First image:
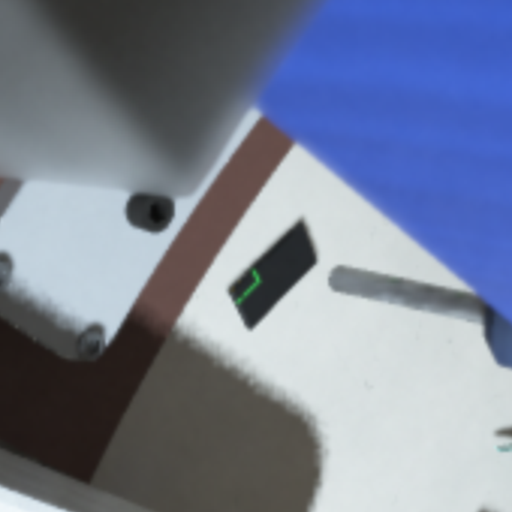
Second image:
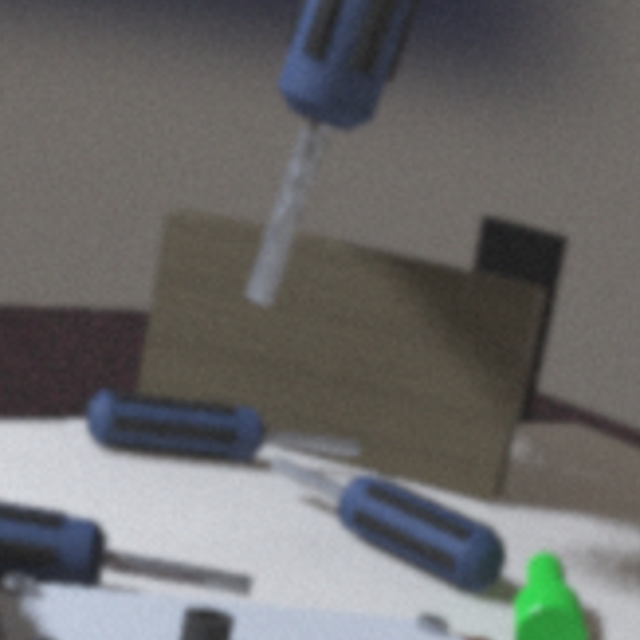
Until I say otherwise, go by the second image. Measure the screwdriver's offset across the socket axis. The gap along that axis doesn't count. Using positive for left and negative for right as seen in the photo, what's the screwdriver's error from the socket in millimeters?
+1.4 mm

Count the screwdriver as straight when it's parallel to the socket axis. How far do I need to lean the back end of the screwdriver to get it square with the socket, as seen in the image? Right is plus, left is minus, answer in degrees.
-9°

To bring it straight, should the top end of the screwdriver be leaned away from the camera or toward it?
Lean it 4 degrees away from the camera.

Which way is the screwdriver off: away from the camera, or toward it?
toward

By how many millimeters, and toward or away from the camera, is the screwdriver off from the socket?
1.7 mm toward the camera.

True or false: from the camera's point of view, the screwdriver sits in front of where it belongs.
True
